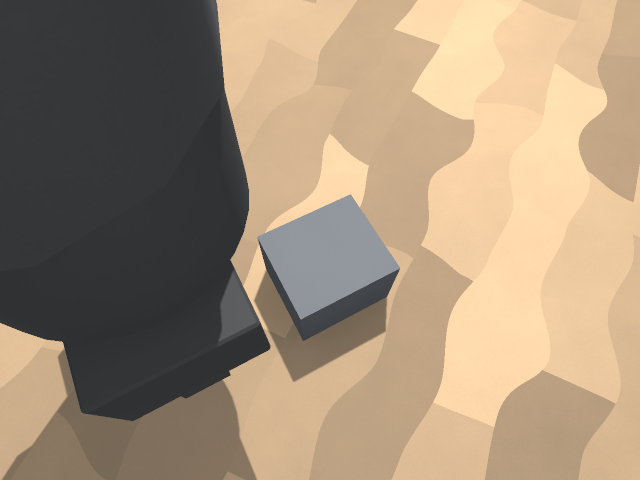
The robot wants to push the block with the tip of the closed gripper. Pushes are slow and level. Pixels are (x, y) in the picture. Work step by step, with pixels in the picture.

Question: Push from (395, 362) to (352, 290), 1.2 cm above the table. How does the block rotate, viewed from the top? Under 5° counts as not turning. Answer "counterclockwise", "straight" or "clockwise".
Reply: Center of mass: (326, 268)
Looking along the push, its line passes 0.7 cm right of the center of mass.
Pushing on the right turns it counterclockwise.
Answer: counterclockwise
